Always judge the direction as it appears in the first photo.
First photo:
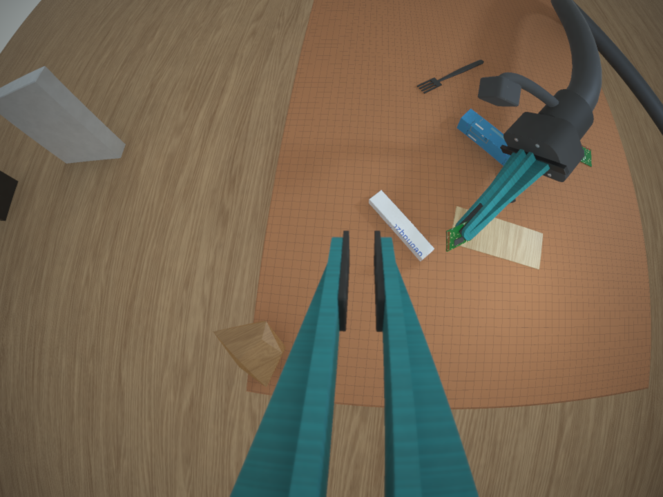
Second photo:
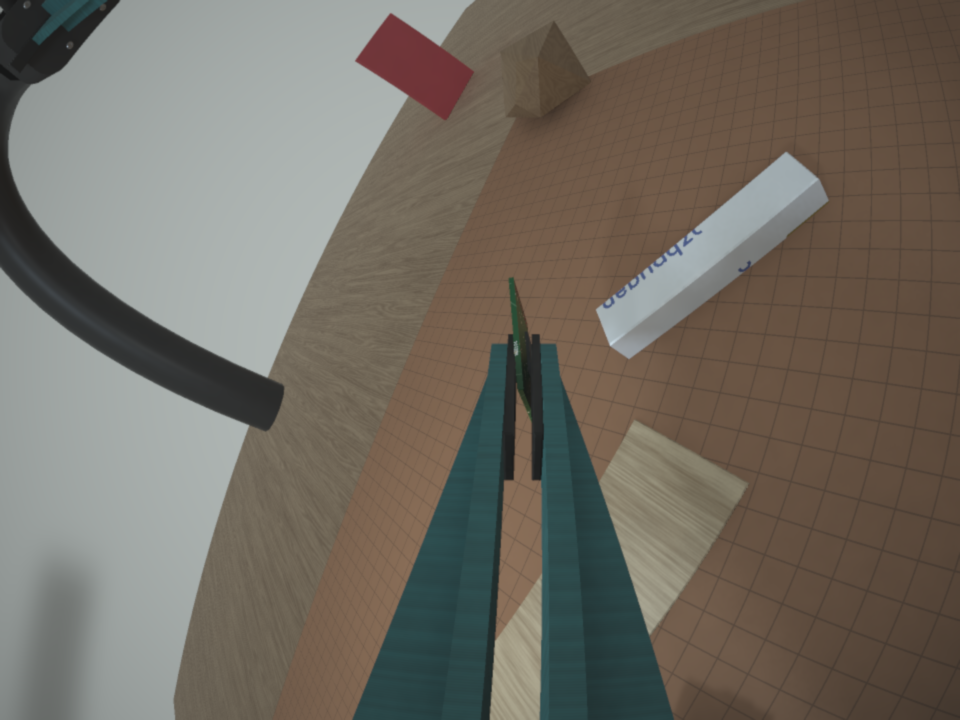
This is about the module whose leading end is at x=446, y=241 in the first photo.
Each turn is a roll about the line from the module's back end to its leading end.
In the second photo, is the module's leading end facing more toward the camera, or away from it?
away

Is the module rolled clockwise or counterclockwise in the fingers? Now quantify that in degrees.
9 degrees clockwise
